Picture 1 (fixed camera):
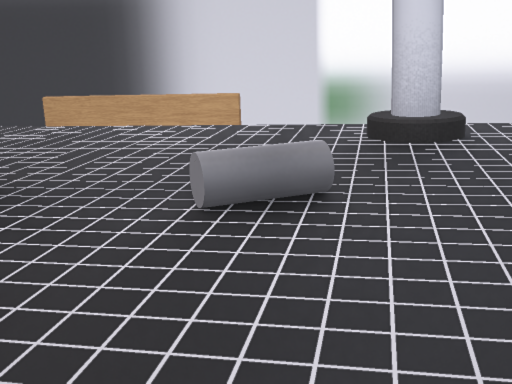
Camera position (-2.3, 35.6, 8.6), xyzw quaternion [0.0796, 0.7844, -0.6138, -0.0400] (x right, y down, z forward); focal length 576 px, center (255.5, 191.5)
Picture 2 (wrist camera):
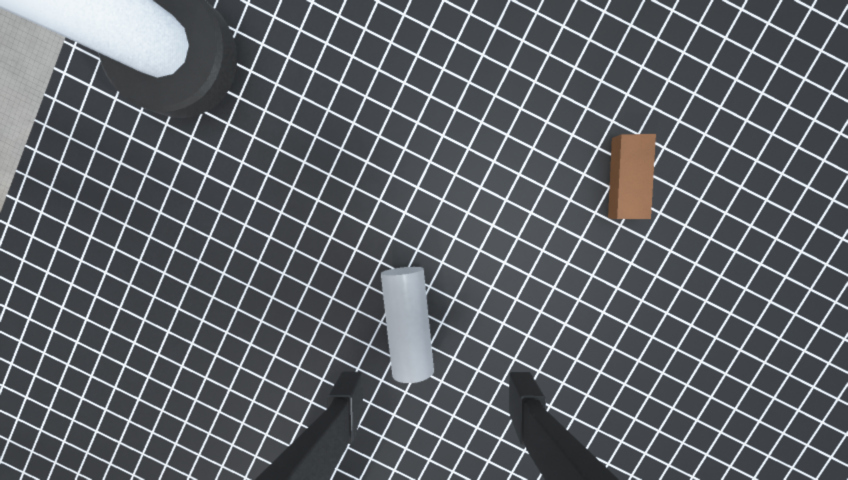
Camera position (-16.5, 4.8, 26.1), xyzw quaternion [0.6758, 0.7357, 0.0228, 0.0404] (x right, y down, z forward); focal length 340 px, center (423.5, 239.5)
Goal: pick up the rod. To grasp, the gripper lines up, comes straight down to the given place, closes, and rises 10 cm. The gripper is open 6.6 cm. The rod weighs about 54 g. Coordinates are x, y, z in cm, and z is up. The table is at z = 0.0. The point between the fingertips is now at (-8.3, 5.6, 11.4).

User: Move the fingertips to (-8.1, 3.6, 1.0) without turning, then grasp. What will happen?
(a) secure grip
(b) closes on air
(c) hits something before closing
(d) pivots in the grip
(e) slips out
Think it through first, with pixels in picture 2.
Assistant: Open fingertips: (364, 319) and (451, 319)
Their height above the table: 1.0 cm
Way in: clear.
The fingers overlap it by 2.2 cm from their tips.
Width at the pads: 3.2 cm
Once gripped, the pads press on it about 5° from head-on.
Weight: about 54 g
Center of mass: (407, 322), 0.0 cm horizontally from the middle of where it's gripped
The pads can hold that.
Answer: a
